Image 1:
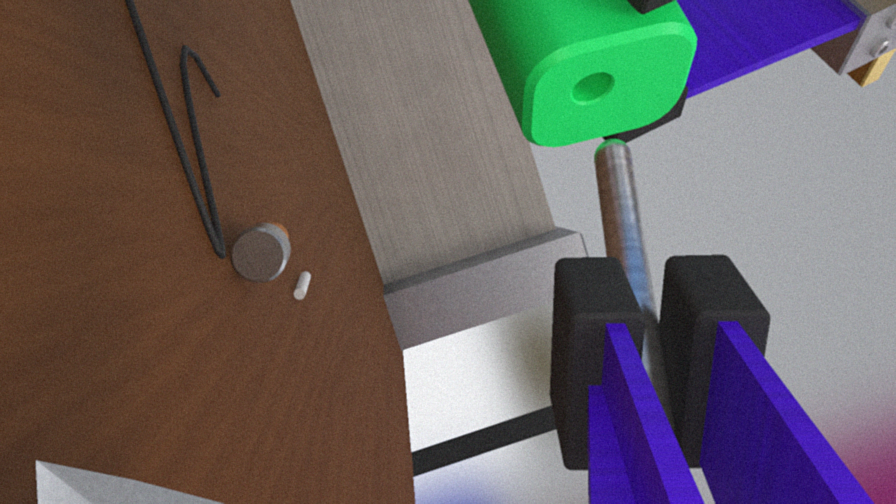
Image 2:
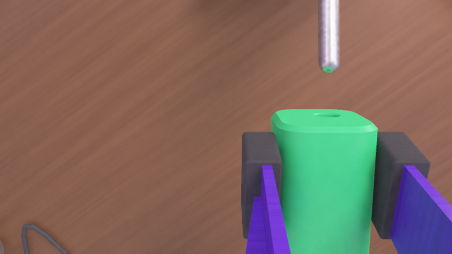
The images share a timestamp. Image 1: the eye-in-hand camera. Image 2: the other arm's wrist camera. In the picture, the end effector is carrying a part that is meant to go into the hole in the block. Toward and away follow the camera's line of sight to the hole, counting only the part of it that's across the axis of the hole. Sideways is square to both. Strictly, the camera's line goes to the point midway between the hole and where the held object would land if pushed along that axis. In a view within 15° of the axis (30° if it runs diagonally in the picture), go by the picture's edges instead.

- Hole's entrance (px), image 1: x=592, y=89
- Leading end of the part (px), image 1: x=610, y=143
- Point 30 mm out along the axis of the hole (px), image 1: x=667, y=244
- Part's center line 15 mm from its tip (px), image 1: x=622, y=226
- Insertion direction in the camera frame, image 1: [-0.27, -0.83, 0.50]
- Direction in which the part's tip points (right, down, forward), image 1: [-0.02, -0.86, 0.51]
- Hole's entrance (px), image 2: x=326, y=114
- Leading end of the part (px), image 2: x=329, y=72
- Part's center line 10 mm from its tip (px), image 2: x=328, y=36
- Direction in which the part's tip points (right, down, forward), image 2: [-0.01, 1.00, -0.06]
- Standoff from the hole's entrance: 11 mm
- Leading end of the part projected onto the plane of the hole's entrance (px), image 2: x=327, y=114
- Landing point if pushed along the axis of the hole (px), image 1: x=585, y=89
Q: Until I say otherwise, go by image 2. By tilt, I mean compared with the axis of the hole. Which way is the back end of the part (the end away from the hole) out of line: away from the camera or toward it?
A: Away from the camera
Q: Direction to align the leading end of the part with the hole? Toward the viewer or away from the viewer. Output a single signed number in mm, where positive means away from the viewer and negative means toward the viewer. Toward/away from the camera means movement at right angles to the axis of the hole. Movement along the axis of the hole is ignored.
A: -1
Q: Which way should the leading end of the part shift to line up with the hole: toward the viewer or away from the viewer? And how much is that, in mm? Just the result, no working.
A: Toward, 1 mm
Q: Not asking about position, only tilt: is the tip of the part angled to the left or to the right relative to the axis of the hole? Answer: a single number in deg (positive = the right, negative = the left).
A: 3
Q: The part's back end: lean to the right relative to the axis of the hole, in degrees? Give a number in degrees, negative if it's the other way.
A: -3
